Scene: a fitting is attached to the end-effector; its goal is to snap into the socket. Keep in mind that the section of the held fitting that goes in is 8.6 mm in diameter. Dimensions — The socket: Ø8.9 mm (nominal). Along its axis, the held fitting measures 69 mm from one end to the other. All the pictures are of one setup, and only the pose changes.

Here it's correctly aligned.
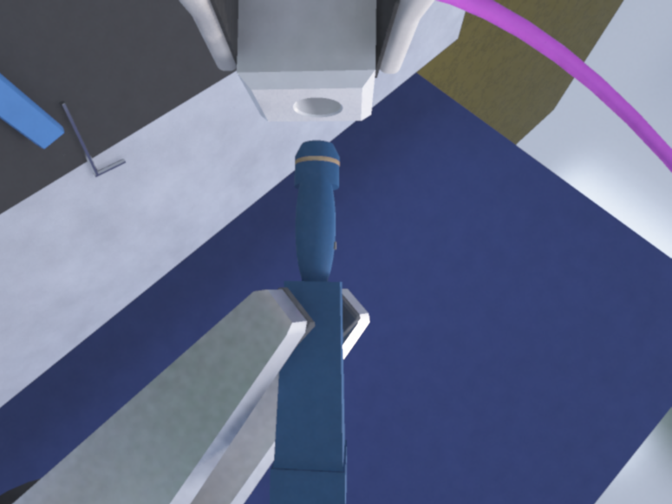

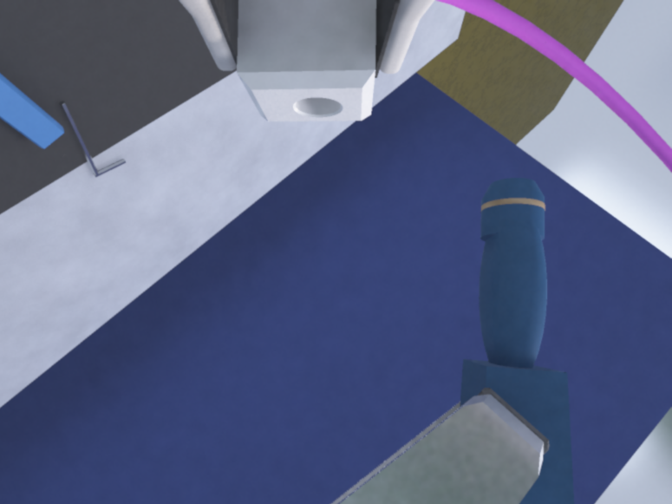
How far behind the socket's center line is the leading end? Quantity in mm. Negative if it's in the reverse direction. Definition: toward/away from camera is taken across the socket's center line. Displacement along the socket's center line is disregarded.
-13.3

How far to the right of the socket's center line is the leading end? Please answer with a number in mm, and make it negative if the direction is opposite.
32.3

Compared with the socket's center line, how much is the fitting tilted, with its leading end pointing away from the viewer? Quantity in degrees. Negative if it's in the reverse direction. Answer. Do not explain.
6
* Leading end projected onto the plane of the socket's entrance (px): (512, 61)
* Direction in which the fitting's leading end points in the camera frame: [0.07, -0.99, 0.14]
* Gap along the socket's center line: 18.8 mm

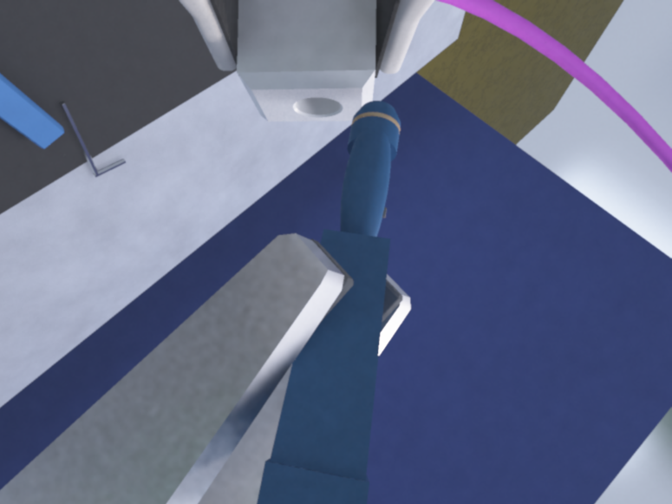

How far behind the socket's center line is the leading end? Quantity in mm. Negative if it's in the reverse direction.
-5.7

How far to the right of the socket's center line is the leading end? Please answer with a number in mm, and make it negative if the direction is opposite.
11.2

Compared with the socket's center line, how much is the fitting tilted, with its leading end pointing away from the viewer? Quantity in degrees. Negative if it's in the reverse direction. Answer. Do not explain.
16
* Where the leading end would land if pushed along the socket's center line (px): (378, 95)
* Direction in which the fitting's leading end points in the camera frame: [0.18, -0.93, 0.31]
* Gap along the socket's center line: 3.2 mm

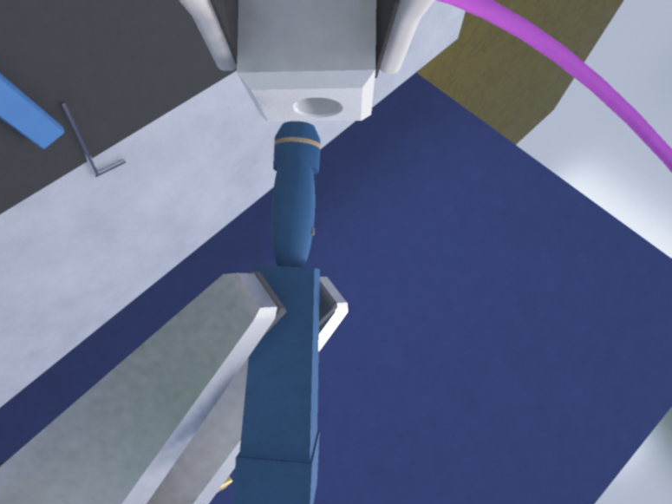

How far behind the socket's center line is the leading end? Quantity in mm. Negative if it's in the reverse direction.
-2.8

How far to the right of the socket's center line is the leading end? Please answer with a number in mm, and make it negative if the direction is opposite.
-3.7

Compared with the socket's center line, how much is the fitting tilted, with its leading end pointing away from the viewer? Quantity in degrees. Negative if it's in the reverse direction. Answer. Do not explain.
-1
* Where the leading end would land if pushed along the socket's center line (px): (298, 101)
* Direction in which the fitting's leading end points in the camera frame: [0.05, -1.00, 0.03]
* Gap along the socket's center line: 4.8 mm

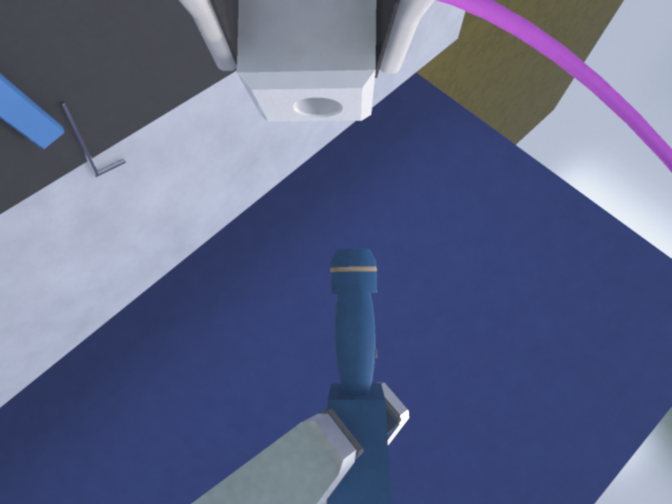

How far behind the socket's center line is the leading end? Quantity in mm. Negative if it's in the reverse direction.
-1.3

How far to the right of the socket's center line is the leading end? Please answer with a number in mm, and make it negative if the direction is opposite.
7.1

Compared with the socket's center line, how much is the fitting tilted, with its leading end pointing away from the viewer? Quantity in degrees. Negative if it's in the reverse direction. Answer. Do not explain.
-1
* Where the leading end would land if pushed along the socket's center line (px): (354, 105)
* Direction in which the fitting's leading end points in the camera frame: [-0.02, -1.00, 0.03]
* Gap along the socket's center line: 27.5 mm

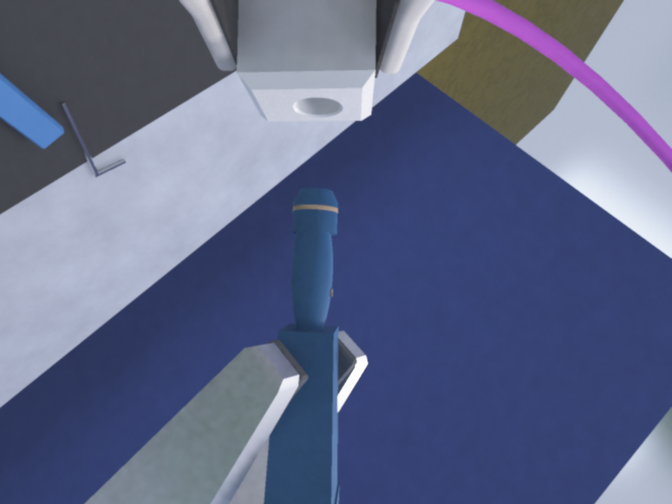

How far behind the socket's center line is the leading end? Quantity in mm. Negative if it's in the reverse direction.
-0.1

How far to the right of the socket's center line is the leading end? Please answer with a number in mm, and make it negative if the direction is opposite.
-0.1

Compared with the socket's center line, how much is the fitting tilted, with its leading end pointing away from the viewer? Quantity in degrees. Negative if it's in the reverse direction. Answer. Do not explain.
-1
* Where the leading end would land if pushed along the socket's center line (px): (317, 107)
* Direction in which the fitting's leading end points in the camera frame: [0.04, -1.00, 0.03]
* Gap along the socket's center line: 16.3 mm

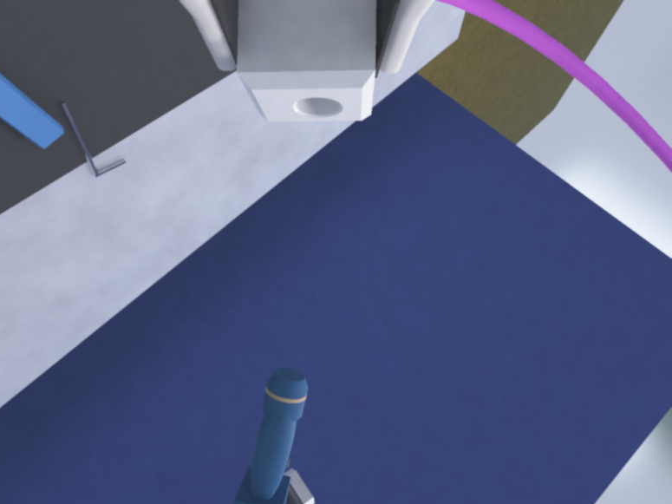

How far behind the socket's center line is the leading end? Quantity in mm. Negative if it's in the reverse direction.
8.0

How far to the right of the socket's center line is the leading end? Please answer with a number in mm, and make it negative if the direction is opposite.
-4.6

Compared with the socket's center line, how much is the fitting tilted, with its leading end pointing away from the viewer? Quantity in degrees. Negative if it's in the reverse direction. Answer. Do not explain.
-11
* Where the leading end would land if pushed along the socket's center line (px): (295, 122)
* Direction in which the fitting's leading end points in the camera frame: [0.22, -0.97, -0.14]
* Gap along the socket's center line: 52.8 mm

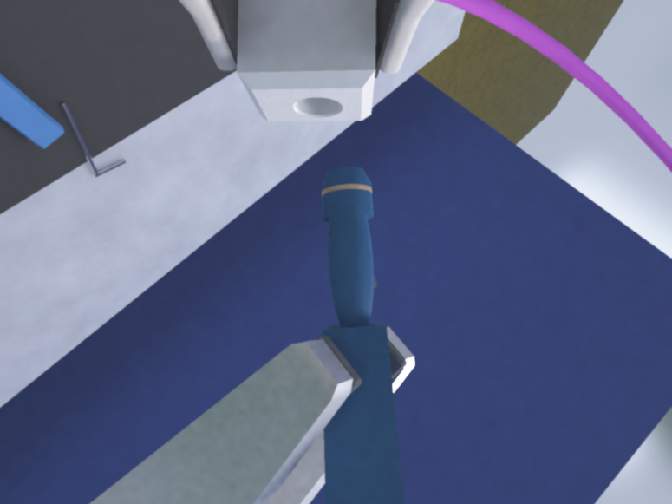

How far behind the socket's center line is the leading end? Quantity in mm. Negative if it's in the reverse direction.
-8.6

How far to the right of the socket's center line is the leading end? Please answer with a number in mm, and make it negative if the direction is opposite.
5.2

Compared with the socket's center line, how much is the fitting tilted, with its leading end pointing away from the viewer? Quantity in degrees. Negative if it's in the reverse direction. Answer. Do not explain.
3
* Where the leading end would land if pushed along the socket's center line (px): (346, 88)
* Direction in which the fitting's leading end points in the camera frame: [-0.06, -0.99, 0.09]
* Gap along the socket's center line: 14.7 mm
